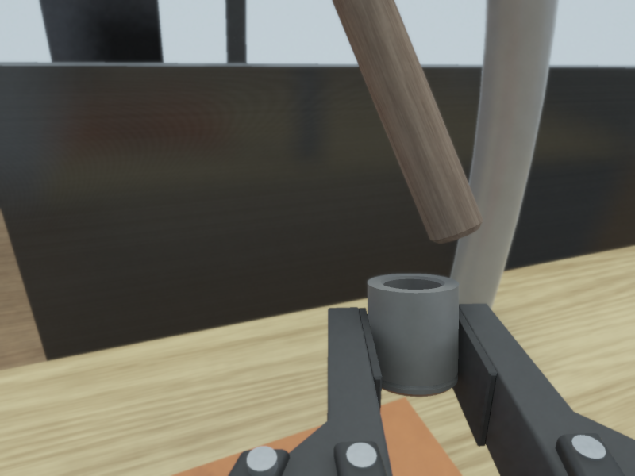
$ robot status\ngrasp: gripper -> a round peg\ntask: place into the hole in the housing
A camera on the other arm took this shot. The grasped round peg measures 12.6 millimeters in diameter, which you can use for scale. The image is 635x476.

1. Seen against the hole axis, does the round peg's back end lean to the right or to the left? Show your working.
Tip at [458, 235]
50 mm back along its center line: [375, 32]
If it were straight, that would be at [461, 9]
The difference has a component of 85.7 px to the left
At about 4.61 px/mm, that's 85.7 / 4.61 = 18.6 mm
Its back end leans asin(18.6 / 50) = 22° that way, so its tip points to the right
Answer: Left
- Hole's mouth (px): [412, 282]
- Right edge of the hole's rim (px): [442, 283]
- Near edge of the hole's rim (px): [410, 288]
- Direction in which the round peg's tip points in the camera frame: [0.39, 0.92, 0.05]
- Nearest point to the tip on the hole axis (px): [412, 235]
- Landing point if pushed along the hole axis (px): [457, 282]
